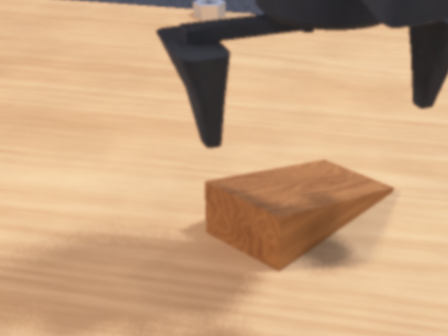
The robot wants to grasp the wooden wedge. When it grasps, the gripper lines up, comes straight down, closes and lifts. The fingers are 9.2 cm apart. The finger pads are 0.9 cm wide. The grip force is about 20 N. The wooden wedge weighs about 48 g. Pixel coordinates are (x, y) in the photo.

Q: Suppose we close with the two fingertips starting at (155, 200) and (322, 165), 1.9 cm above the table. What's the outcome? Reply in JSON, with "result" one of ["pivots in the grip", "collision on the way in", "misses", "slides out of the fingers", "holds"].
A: {"result": "slides out of the fingers"}
